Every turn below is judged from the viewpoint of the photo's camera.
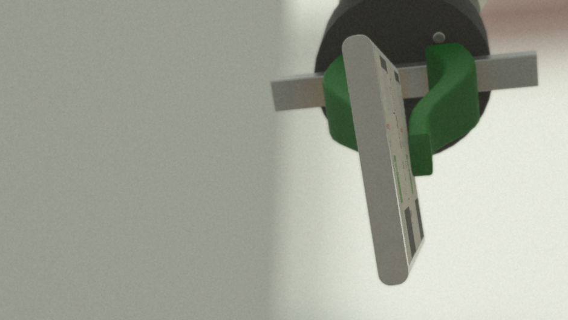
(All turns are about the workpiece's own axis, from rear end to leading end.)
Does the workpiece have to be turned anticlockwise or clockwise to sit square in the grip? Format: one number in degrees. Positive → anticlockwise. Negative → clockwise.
-4
